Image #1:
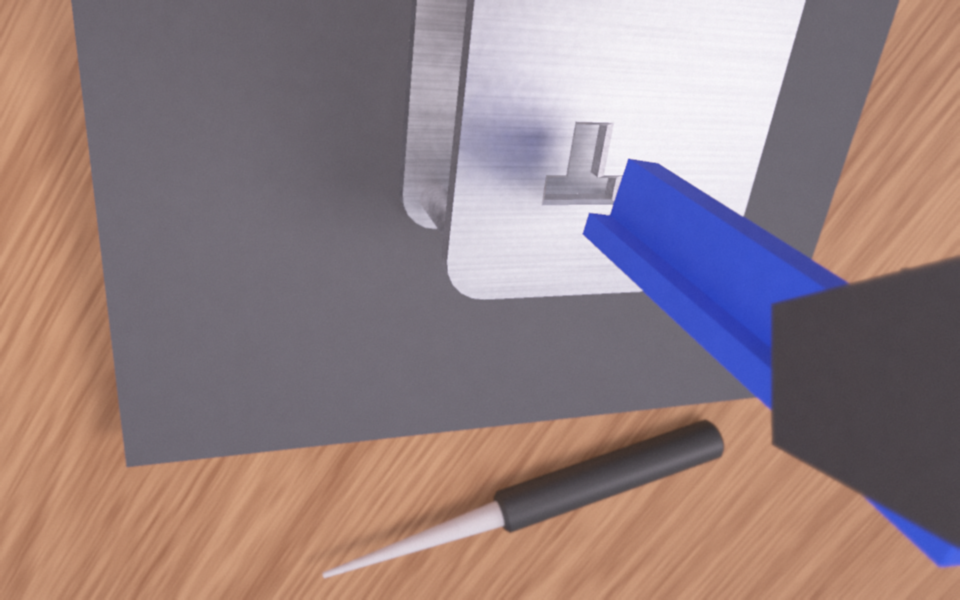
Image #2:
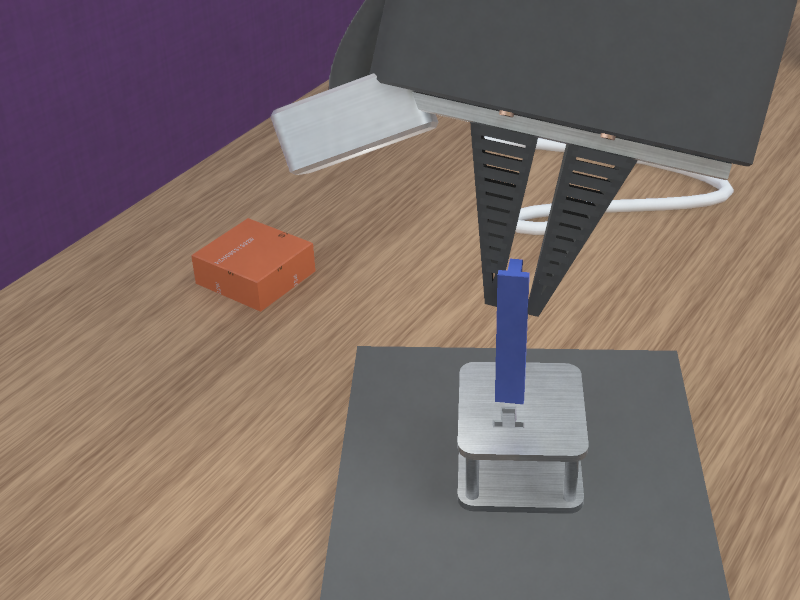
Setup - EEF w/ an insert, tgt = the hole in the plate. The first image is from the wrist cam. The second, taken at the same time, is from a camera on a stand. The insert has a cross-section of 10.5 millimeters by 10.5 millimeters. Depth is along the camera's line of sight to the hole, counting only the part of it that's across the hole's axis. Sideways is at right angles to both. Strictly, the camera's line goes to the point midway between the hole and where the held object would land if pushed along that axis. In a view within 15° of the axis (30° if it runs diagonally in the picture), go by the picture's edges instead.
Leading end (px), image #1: (629, 199)
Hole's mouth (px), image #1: (587, 164)
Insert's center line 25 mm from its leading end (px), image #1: (748, 289)
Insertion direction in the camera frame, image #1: [-0.32, -0.46, 0.83]
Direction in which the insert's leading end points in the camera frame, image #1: [-0.31, -0.47, 0.83]
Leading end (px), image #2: (510, 394)
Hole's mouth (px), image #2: (508, 417)
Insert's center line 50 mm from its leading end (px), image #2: (514, 282)
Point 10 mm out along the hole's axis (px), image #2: (509, 396)
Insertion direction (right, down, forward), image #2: [0.03, 0.81, 0.58]
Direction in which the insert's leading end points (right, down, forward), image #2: [0.03, 0.81, 0.58]
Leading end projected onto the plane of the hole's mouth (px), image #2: (509, 418)
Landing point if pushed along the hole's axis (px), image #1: (589, 169)
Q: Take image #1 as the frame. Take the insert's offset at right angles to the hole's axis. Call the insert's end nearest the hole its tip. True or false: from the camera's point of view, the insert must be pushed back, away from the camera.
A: False
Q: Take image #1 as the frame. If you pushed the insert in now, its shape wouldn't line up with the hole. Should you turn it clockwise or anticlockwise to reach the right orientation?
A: Turn it anticlockwise.
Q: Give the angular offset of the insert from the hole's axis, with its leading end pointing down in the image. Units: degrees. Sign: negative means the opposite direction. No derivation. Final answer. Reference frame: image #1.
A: 0
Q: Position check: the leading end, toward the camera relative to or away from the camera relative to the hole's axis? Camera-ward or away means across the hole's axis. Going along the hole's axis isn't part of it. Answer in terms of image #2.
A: Toward
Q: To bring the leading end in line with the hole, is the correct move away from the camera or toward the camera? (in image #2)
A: Away
